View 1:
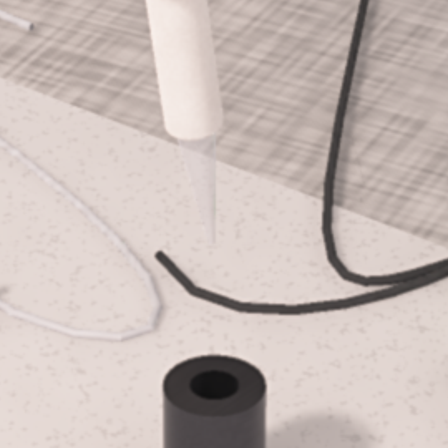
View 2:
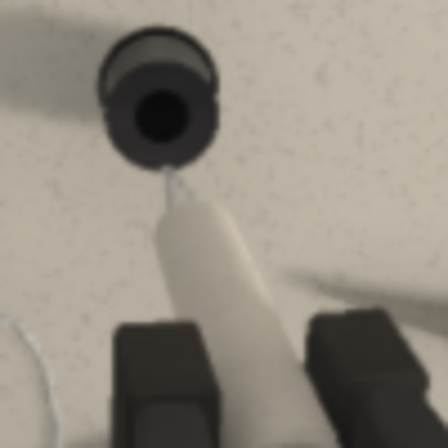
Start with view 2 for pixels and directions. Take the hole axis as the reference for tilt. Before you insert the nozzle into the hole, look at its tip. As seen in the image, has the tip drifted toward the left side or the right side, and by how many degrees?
The left side, 5.5 degrees
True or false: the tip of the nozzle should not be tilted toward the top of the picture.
True
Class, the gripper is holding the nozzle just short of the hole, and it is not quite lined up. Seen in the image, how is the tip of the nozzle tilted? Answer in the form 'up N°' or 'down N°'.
up 4.4°
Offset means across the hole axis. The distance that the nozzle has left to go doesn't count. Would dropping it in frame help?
No
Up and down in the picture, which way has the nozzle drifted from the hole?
Down
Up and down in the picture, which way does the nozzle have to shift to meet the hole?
Up
